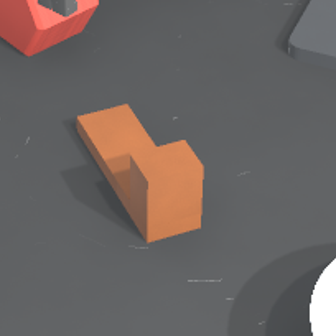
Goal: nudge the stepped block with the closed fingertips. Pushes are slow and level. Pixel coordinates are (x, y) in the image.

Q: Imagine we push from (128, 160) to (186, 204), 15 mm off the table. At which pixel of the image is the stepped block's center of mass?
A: (148, 176)

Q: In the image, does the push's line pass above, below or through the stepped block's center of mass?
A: Through it

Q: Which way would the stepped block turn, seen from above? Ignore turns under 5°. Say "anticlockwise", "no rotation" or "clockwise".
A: no rotation
